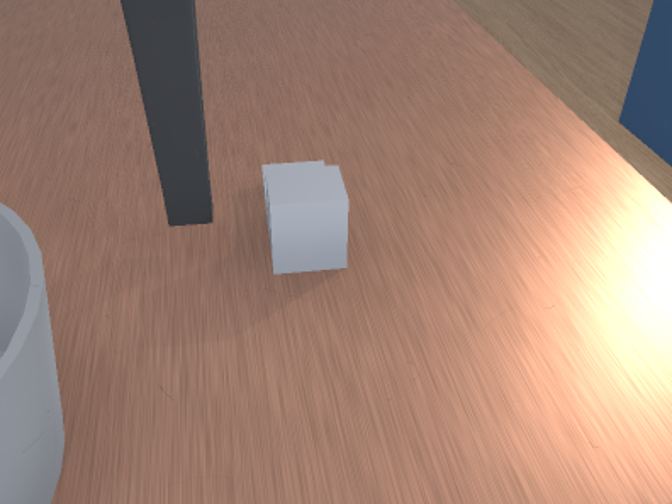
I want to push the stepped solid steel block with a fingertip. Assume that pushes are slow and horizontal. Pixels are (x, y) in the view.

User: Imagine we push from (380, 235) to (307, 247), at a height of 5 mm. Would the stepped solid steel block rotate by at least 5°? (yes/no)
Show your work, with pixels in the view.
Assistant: In the view, it goes mostly left.
The center of mass is at (303, 210). Projected to the push's height, it's at (303, 226).
The push's line passes below the center of mass.
Pushing left, below the center of mass, turns it clockwise.
Answer: yes
